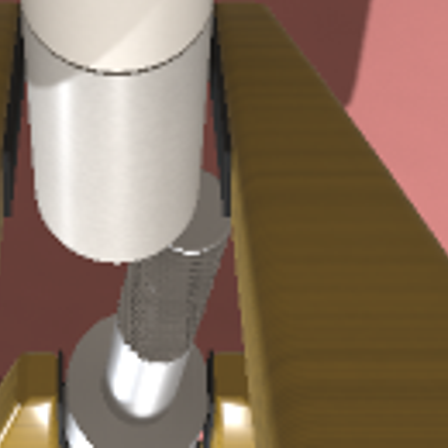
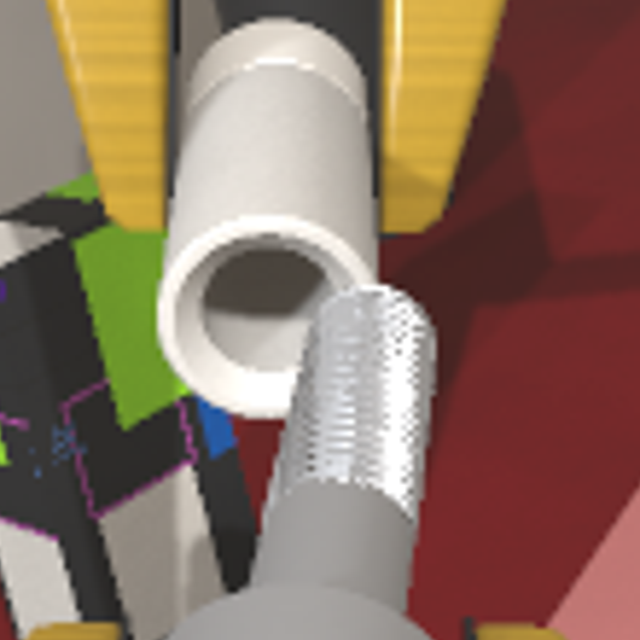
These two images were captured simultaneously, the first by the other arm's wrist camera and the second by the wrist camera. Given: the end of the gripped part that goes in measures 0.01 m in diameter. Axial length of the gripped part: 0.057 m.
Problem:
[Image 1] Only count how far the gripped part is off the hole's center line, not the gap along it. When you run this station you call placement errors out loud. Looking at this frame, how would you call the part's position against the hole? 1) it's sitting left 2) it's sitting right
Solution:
2

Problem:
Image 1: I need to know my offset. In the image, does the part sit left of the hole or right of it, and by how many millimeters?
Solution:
Right of it, 8 mm

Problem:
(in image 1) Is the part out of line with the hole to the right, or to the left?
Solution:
right

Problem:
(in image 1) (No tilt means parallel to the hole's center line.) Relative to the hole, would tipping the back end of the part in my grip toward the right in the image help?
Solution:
Yes

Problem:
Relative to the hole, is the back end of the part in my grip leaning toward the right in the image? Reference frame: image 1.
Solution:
No
